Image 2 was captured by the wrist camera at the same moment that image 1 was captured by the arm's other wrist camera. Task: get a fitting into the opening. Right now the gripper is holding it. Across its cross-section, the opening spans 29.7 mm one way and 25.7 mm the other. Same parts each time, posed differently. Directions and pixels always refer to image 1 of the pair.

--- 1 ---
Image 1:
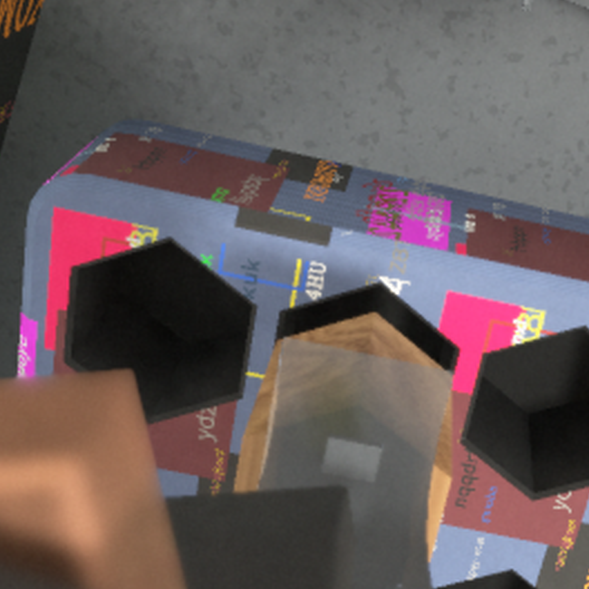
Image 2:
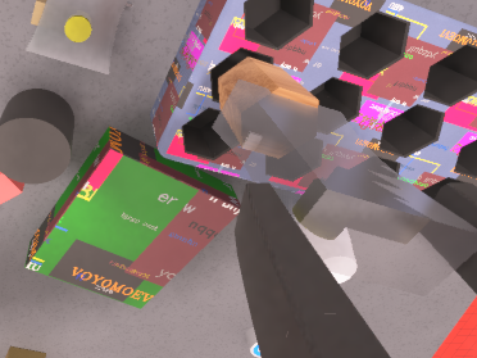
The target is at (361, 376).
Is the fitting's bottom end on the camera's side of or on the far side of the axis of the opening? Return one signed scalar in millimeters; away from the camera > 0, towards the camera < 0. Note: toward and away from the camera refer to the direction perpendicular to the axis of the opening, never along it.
0
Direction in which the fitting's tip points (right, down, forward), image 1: [-0.01, -0.43, 0.90]

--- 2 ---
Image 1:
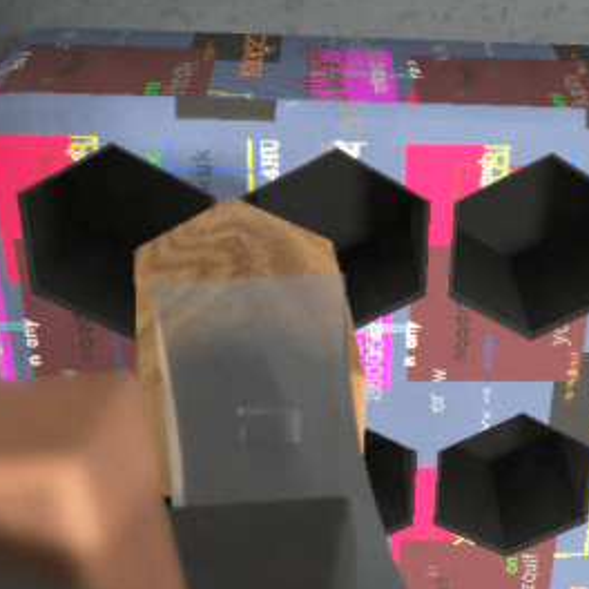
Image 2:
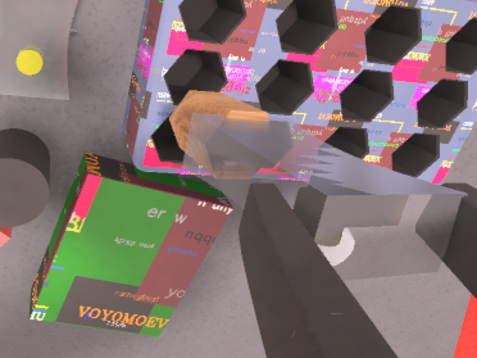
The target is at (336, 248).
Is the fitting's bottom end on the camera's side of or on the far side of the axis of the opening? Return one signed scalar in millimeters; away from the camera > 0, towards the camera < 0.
0
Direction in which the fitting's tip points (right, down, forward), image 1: [-0.22, -0.62, 0.75]

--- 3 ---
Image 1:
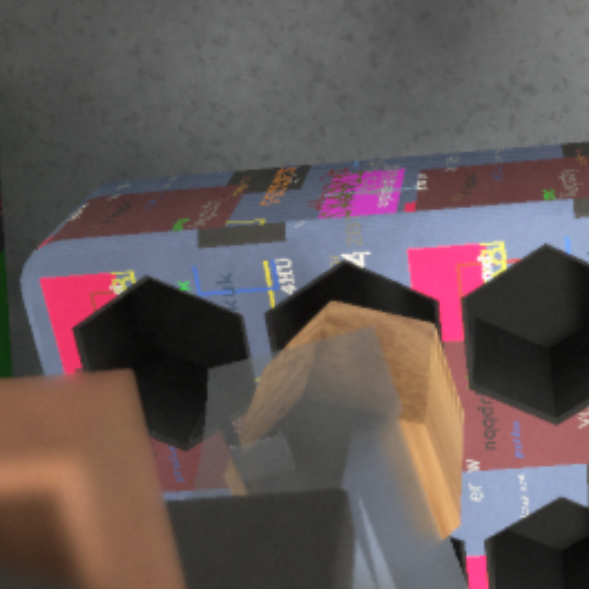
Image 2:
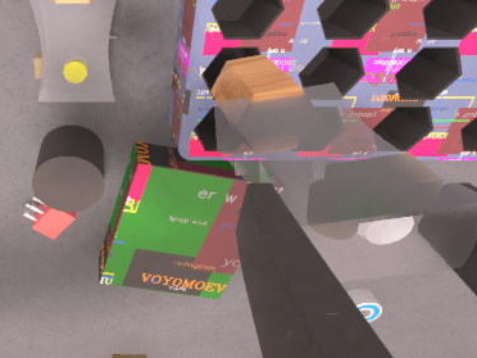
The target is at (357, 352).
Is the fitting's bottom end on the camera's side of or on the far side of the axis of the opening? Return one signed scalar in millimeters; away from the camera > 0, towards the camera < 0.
-3
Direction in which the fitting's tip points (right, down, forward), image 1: [0.01, -0.45, 0.89]

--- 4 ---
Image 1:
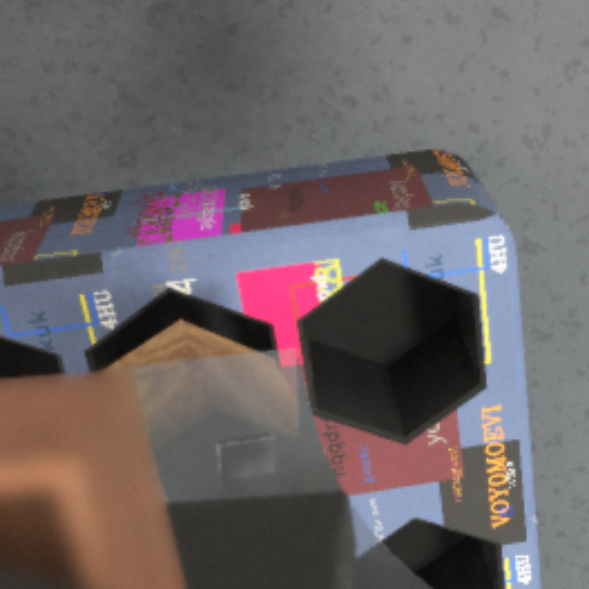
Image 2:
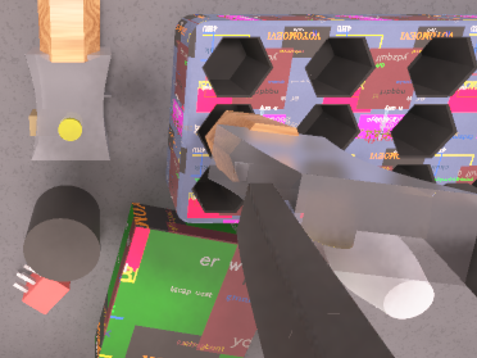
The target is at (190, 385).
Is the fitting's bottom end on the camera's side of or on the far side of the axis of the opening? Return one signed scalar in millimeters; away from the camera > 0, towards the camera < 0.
0
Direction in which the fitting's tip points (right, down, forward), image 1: [-0.35, -0.40, 0.85]
